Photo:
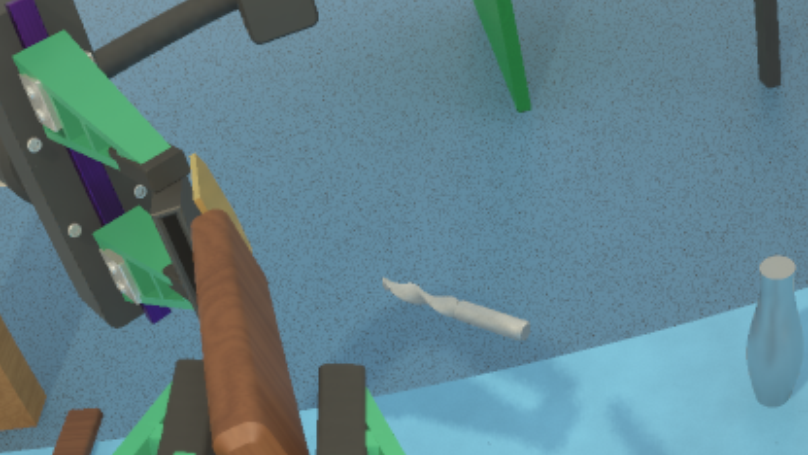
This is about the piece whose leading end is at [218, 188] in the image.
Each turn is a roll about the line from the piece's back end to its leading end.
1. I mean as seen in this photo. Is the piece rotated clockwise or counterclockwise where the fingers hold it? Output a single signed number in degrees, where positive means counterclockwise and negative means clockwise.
27
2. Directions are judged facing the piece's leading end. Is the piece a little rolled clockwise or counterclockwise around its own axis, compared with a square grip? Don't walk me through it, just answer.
Clockwise
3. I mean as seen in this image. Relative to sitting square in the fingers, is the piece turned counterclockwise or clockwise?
Counterclockwise
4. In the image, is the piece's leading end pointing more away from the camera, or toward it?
Away
